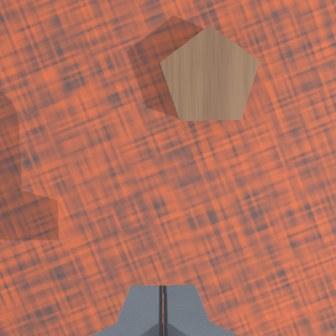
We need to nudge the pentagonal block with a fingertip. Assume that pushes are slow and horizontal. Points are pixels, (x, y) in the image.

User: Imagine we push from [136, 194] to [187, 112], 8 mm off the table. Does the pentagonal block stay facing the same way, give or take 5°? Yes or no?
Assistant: Yes
